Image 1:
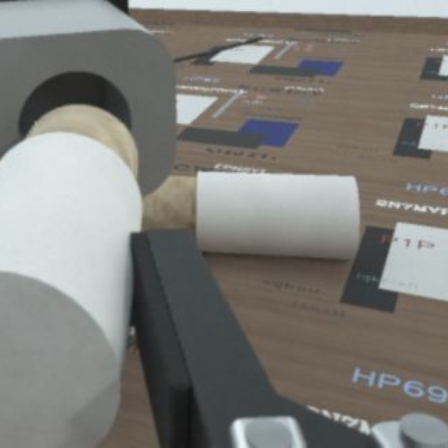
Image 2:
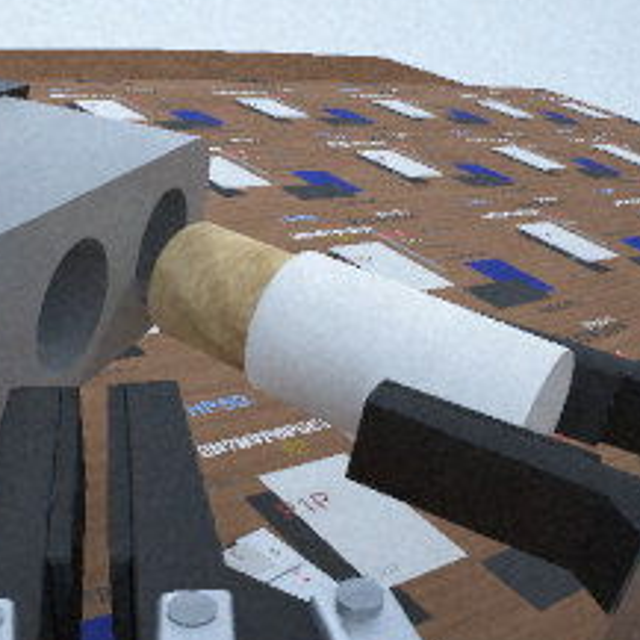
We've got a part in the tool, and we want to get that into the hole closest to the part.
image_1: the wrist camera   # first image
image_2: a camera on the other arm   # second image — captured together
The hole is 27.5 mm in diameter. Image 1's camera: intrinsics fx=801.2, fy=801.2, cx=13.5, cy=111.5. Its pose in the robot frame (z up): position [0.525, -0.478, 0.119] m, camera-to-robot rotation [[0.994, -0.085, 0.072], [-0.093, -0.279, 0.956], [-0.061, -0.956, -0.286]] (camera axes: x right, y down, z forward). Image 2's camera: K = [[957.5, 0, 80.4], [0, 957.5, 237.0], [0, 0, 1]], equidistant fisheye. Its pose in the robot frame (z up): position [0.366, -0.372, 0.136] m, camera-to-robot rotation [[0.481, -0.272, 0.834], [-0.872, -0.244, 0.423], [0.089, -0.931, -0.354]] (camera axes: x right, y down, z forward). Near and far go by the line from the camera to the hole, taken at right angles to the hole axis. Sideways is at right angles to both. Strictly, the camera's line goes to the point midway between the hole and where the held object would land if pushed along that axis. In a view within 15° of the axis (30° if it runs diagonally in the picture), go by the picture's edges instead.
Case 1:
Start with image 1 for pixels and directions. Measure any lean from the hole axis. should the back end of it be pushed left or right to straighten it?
right
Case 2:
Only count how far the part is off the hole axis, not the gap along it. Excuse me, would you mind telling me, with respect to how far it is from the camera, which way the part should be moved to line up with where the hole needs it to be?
Nearer the camera
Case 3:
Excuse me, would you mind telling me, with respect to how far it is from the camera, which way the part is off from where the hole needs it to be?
Too far from the camera
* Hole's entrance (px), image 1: [75, 126]
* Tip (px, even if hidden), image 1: [80, 158]
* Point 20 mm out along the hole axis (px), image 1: [90, 154]
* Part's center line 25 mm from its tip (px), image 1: [65, 200]
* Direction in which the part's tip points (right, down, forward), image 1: [0.20, -0.28, 0.94]
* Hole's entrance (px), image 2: [162, 246]
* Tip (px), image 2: [185, 277]
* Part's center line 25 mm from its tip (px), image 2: [276, 316]
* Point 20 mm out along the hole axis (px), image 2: [245, 269]
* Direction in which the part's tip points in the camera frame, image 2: [-0.70, -0.30, 0.65]
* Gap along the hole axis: 6.5 mm
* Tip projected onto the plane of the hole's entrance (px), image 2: [159, 270]
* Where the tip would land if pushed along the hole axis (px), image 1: [75, 149]
